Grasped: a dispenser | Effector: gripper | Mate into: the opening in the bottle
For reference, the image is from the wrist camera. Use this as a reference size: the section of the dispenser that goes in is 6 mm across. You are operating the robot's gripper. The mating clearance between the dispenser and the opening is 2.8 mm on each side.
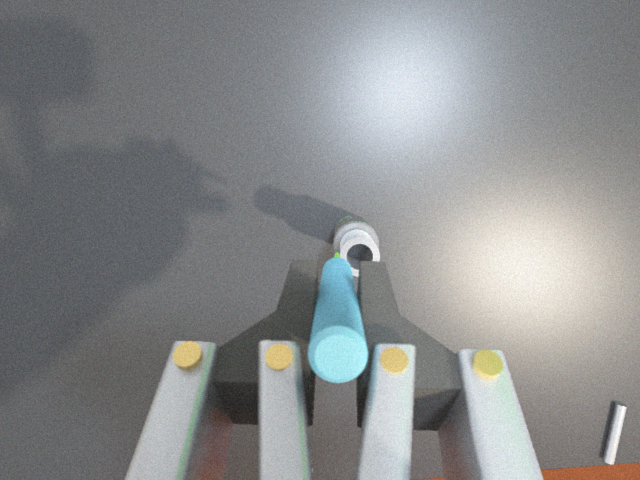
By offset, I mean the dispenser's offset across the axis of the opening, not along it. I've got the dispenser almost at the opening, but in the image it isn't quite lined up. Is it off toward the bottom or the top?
top

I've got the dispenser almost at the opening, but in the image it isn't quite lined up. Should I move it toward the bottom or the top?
bottom

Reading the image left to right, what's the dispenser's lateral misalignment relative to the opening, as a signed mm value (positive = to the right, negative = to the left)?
-10 mm

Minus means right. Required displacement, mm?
-10 mm
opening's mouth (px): (359, 256)
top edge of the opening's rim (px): (359, 243)
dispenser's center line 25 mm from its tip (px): (337, 265)
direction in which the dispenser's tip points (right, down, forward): [0.02, -0.12, 0.99]
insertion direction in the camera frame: [0.03, -0.12, 0.99]
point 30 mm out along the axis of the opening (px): (363, 269)

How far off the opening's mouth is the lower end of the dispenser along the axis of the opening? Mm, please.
Can't tell exactly when looking along the axis: about 9 to 28 mm. A side view would settle it.
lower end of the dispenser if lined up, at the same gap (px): (362, 267)
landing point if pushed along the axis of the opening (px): (337, 245)
